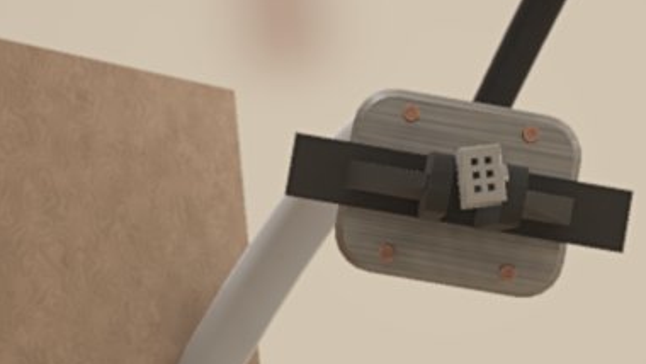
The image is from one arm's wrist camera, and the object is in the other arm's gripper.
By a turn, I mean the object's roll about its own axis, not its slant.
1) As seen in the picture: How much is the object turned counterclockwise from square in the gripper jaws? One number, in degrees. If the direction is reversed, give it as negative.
17
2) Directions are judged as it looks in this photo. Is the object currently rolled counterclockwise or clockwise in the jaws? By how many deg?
17 deg counterclockwise
